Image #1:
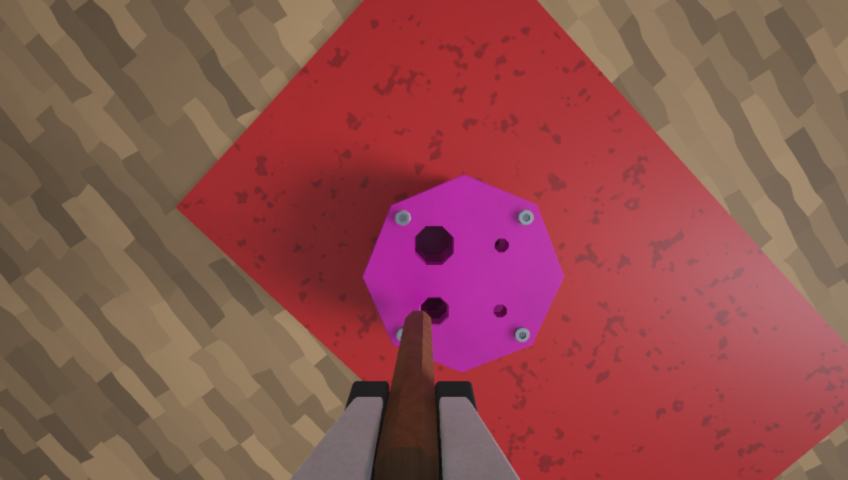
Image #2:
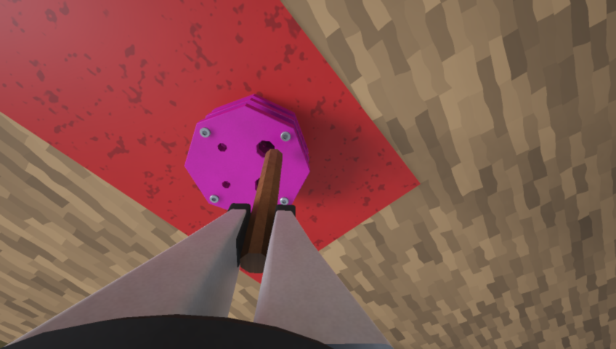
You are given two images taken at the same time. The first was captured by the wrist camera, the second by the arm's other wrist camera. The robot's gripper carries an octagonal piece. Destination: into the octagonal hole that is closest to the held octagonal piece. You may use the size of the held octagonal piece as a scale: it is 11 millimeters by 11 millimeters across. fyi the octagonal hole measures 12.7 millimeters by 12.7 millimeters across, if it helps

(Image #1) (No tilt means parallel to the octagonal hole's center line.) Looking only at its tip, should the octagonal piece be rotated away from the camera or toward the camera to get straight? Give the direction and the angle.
Toward the camera, 3°

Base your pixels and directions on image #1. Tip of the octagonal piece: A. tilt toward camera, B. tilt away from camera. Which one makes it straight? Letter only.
A

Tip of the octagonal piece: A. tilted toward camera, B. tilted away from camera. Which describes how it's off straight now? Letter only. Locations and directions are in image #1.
B

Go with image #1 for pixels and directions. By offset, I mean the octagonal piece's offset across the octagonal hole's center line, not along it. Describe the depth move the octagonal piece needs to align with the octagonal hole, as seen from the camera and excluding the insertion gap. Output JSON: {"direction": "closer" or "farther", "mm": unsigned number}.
{"direction": "closer", "mm": 0.8}

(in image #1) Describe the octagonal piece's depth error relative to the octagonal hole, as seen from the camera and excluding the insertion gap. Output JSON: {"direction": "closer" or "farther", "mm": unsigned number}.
{"direction": "farther", "mm": 0.8}

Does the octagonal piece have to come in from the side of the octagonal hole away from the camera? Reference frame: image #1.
Yes

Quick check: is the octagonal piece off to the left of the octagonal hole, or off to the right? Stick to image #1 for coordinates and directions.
It's off to the left.

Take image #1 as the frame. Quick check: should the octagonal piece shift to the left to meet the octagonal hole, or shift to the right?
It should shift to the right.

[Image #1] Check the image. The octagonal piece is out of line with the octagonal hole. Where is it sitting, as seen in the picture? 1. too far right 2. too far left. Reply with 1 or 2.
2
